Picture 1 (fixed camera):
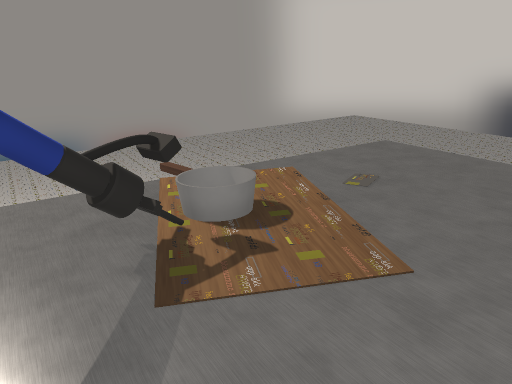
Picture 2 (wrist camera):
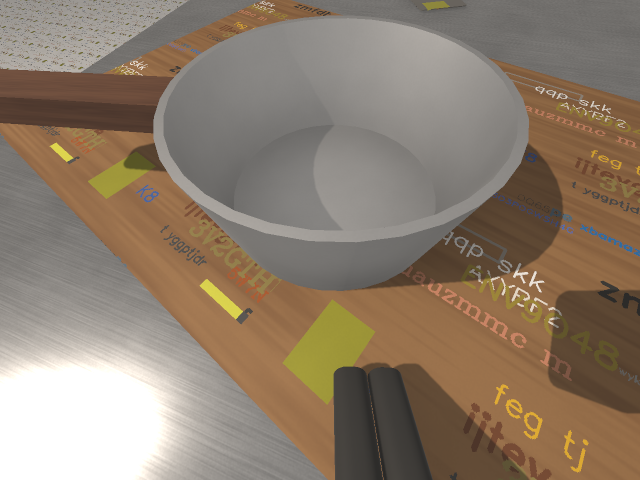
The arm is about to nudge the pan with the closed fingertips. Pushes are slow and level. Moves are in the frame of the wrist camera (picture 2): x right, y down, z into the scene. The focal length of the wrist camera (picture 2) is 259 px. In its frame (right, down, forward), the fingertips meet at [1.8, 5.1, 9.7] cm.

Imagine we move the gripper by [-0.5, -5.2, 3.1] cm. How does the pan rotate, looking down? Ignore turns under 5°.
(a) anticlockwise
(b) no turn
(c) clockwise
b

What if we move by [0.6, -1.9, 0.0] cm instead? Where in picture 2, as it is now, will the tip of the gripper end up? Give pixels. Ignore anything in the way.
[382, 324]
